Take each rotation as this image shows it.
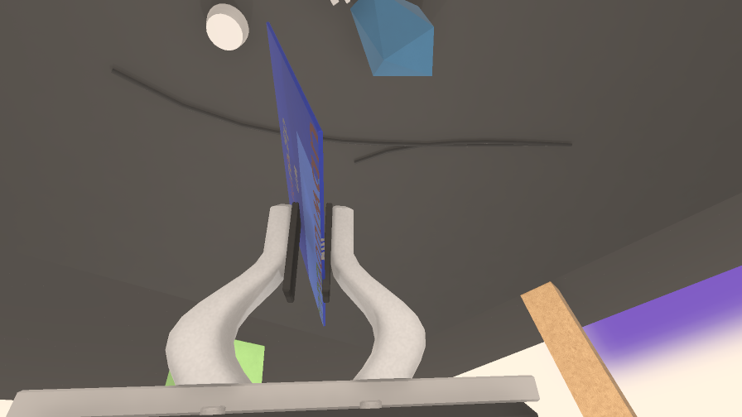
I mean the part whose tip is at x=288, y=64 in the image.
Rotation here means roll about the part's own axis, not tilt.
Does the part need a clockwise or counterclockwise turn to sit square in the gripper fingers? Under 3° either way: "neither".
Clockwise
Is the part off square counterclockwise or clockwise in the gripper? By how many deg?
Counterclockwise, 19°
